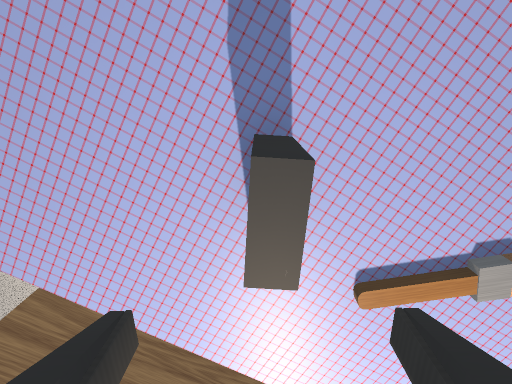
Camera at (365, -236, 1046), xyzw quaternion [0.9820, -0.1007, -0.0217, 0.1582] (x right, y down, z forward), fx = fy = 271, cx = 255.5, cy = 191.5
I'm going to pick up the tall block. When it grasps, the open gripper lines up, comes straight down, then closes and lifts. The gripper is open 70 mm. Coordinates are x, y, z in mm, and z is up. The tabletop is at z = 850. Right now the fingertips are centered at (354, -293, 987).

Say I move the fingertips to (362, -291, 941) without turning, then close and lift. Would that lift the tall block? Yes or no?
No

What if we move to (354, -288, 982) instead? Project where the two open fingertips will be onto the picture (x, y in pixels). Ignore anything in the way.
(138, 300) and (382, 297)

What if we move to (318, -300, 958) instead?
(87, 295) and (264, 293)

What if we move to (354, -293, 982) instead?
(143, 313) and (383, 311)

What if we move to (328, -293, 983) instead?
(59, 329) and (294, 327)
